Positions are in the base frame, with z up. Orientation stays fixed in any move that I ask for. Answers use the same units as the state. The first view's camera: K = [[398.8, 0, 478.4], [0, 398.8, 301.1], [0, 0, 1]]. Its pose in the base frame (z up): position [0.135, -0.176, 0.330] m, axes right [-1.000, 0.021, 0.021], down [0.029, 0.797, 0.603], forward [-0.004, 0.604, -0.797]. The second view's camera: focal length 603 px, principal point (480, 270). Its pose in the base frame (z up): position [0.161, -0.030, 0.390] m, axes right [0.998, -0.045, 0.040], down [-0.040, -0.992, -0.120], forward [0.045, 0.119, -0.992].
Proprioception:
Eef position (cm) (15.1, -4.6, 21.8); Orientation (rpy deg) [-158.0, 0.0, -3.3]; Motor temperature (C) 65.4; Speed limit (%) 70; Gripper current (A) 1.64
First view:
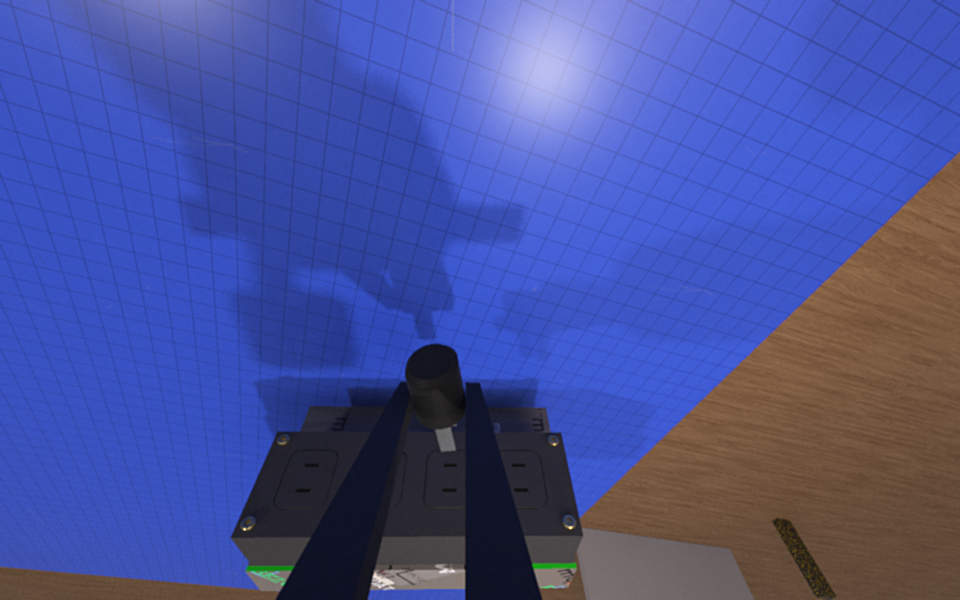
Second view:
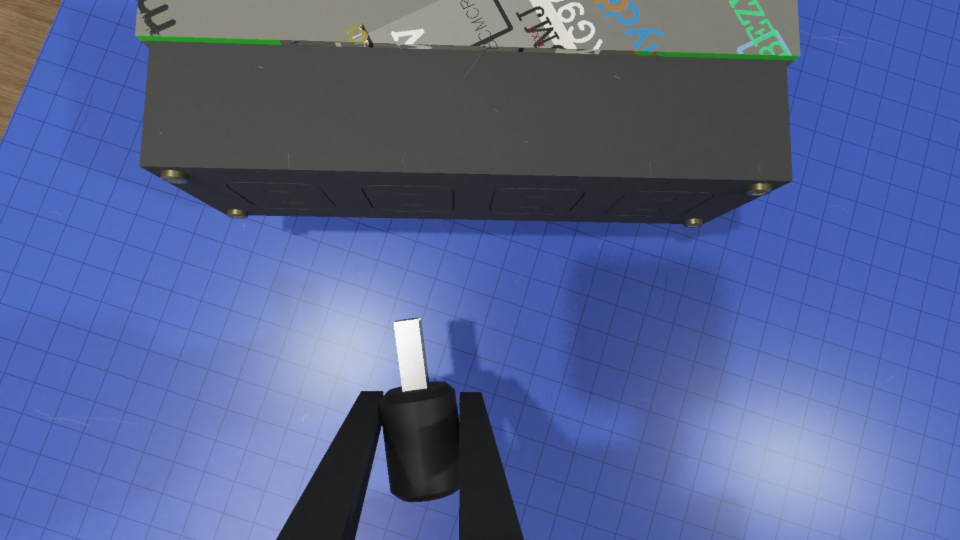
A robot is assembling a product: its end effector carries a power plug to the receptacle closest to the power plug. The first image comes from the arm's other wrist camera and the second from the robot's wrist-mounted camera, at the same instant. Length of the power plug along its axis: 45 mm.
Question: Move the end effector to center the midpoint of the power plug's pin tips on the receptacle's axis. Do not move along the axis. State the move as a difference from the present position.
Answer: (0.0, 0.0, 0.0)
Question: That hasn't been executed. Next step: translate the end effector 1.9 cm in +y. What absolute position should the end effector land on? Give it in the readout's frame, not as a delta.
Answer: (15.1, -2.7, 21.8)
